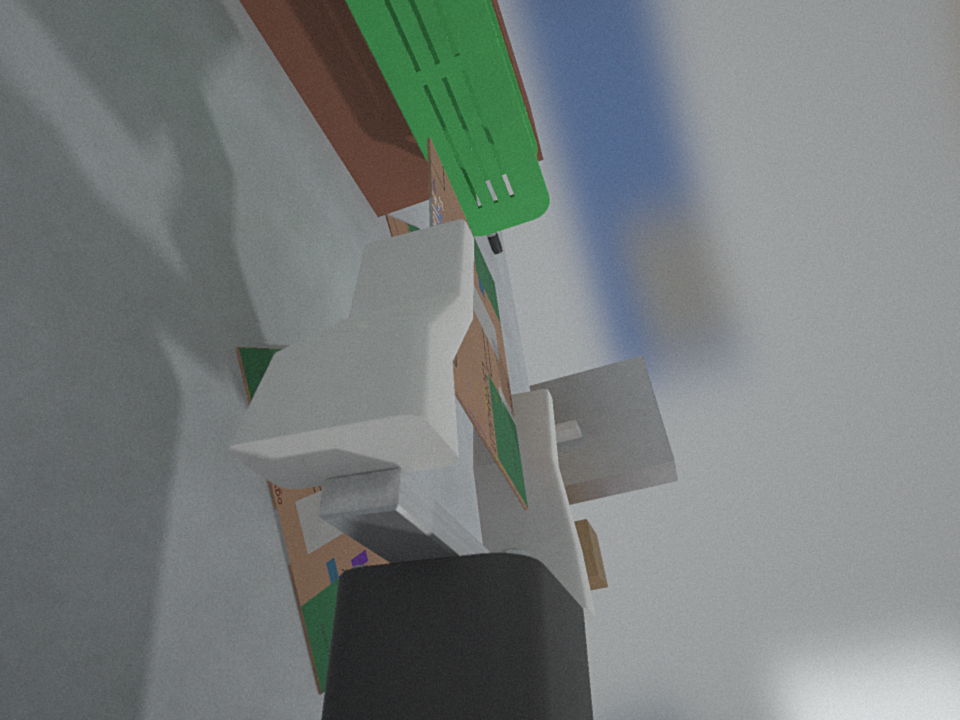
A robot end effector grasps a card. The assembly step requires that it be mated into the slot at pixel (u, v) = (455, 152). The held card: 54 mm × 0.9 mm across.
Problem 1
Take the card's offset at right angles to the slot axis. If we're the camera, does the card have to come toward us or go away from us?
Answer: away from us
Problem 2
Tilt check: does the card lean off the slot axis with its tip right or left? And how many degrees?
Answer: right, 0.3 degrees
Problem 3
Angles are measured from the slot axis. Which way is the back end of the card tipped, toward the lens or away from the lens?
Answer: Toward the lens
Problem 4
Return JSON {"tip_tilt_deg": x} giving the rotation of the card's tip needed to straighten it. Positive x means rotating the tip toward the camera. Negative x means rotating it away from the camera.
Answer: {"tip_tilt_deg": 8.5}
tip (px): (464, 217)
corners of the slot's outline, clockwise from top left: (422, 87), (427, 85), (481, 206), (477, 207)
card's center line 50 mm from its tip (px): (475, 328)
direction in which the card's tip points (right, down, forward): [-0.08, -0.71, 0.71]
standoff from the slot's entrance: 47 mm
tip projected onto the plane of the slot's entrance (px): (453, 127)
